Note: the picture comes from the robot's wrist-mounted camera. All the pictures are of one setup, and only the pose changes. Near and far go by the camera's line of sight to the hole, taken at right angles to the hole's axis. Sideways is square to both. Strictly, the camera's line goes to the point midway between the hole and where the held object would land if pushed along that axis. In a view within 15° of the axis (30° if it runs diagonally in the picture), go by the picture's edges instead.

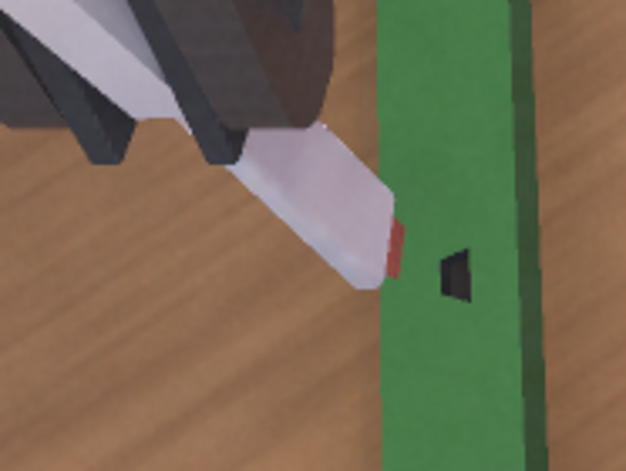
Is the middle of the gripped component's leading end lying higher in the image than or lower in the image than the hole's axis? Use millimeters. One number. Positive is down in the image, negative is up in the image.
1

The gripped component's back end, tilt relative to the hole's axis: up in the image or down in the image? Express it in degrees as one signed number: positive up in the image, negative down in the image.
10

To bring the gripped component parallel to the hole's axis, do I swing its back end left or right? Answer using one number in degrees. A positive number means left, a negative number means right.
-4

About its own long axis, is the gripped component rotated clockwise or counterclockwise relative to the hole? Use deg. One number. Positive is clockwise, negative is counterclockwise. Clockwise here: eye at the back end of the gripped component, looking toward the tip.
5
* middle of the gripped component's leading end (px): [389, 254]
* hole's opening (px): [455, 275]
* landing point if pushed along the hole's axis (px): [454, 288]

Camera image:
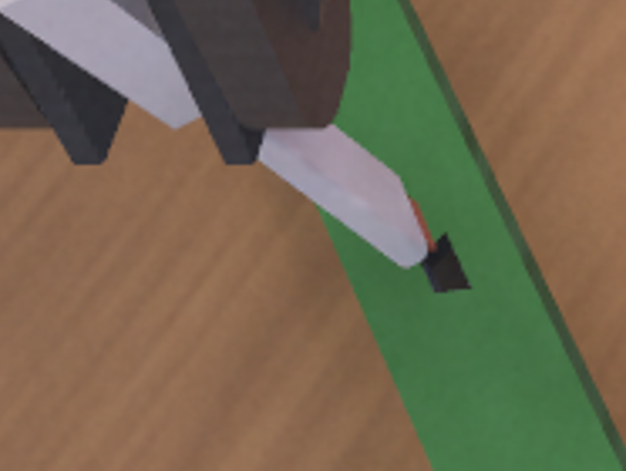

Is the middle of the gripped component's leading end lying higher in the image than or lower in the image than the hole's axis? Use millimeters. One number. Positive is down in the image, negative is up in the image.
-3

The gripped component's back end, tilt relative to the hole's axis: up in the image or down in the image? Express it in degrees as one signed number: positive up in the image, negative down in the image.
3

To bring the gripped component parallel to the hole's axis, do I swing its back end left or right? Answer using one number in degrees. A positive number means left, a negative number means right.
-6

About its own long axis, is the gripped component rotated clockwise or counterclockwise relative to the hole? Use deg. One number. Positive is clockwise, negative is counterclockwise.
1
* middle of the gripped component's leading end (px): [415, 233]
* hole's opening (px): [442, 267]
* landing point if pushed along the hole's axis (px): [423, 239]

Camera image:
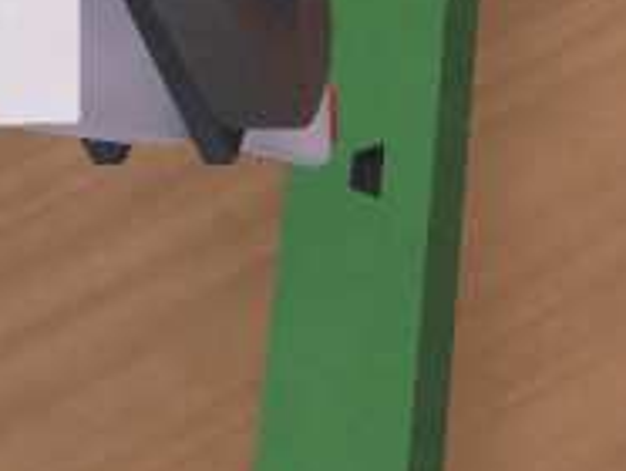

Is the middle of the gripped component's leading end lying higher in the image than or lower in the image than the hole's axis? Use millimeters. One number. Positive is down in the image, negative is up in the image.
-1

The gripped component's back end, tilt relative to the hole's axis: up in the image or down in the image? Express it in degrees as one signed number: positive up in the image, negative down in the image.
-12

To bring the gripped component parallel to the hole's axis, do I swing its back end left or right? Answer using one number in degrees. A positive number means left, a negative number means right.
4

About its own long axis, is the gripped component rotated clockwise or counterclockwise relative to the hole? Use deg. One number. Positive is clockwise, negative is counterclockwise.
-3
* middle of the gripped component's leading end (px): [325, 117]
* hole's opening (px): [366, 170]
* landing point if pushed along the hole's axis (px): [375, 163]

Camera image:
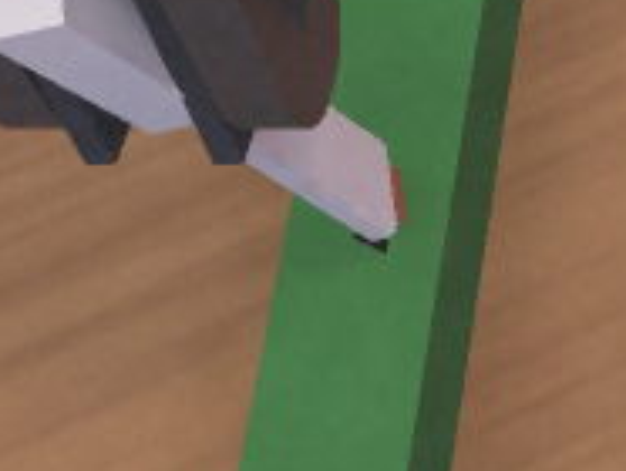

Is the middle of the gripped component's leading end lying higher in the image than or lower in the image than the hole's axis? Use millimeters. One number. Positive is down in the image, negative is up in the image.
-2

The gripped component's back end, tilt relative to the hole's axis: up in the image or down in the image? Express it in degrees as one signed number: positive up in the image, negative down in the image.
0

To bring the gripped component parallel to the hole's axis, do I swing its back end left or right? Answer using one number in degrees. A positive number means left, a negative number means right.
-2

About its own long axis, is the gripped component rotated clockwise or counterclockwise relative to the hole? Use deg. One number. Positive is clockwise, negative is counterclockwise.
-17
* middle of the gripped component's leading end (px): [391, 200]
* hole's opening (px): [374, 220]
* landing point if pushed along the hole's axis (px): [393, 202]

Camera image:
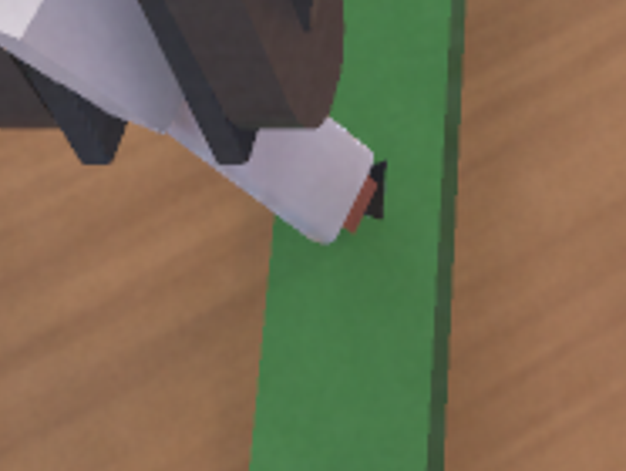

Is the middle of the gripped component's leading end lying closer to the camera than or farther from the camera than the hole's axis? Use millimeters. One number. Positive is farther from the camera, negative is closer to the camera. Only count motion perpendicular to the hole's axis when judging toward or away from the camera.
-2

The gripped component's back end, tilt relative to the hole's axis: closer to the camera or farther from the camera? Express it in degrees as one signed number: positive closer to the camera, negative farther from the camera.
3

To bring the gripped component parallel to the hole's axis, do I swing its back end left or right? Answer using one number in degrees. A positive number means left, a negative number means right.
-10

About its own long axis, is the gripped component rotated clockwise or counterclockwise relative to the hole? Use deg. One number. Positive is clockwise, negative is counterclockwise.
23
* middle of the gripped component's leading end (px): [354, 205]
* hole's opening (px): [366, 190]
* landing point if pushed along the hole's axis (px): [356, 210]
